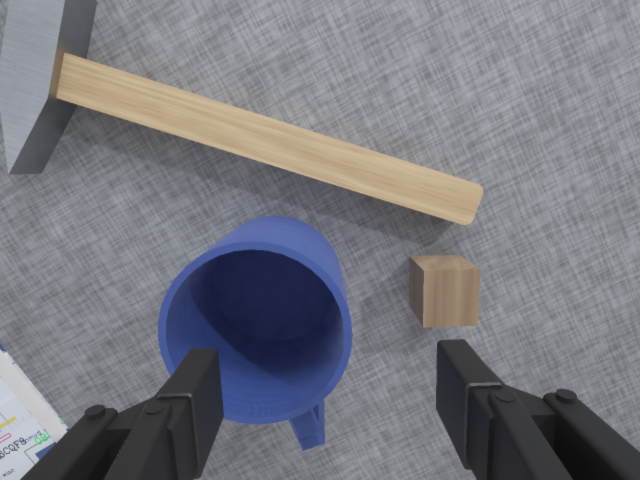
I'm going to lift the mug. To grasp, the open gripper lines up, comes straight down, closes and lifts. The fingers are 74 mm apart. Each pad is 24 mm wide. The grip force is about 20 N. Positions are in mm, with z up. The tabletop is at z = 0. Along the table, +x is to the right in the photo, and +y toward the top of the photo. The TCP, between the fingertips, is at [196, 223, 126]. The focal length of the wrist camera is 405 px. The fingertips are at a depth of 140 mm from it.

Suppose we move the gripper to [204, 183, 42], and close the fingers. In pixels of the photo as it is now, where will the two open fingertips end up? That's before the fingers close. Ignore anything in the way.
[273, 368] and [403, 363]

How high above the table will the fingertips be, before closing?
42 mm

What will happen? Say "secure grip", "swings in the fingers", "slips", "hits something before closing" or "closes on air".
hits something before closing
